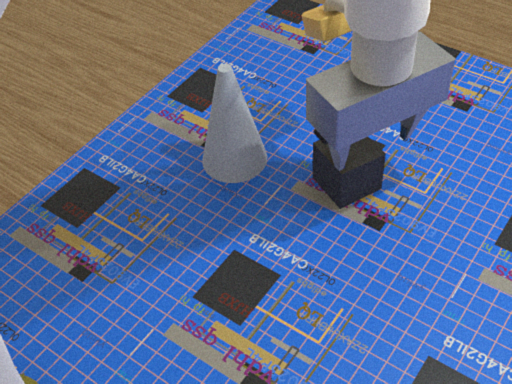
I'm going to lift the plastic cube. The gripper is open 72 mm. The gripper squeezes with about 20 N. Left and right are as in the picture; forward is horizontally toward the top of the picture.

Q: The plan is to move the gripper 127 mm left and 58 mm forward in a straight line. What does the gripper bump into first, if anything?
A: The cone
